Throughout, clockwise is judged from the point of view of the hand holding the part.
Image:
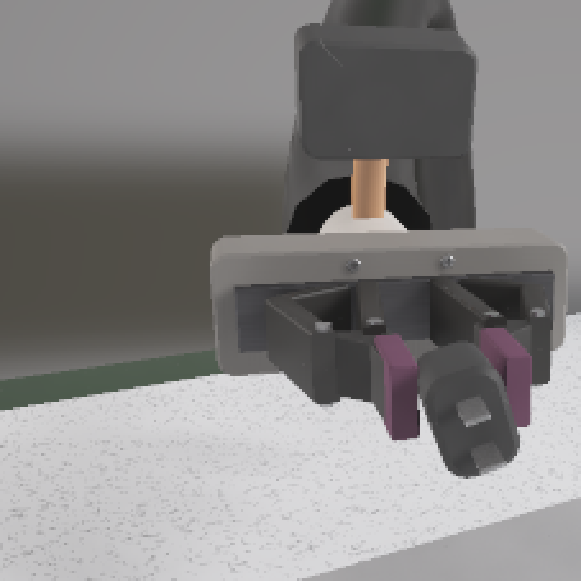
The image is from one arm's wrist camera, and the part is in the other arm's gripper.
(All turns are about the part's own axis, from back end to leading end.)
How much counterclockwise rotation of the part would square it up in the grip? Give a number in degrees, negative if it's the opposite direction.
16
